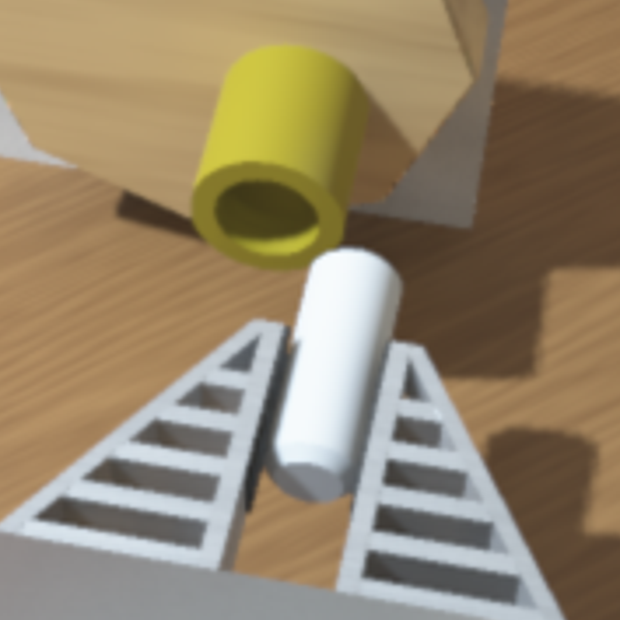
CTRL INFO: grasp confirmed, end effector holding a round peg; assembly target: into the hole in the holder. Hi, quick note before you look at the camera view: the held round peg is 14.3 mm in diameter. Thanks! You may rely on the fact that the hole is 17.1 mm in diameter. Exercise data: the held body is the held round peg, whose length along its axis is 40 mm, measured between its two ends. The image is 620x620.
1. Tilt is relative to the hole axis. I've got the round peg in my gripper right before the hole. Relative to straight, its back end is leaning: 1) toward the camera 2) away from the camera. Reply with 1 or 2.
2
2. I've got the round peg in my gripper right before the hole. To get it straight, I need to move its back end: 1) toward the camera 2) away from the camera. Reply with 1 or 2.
1
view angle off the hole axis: 47°
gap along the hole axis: 11 mm
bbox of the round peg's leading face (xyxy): [325, 249, 390, 293]
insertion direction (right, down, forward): [0.18, -0.76, 0.62]
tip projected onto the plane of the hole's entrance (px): (368, 222)
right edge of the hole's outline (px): (318, 229)
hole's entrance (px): (266, 217)
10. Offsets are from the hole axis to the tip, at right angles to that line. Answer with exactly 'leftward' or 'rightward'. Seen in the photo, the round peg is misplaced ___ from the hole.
rightward
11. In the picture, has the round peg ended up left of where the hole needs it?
No
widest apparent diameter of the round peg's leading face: 66 px
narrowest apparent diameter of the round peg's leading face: 42 px
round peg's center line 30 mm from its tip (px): (321, 427)
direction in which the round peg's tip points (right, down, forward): [0.21, -0.79, 0.58]
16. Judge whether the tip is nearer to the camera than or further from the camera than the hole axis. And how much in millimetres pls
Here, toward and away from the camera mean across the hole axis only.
nearer, 4 mm
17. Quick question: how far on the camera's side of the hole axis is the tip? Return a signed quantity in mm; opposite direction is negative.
+4
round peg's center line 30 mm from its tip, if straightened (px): (327, 422)
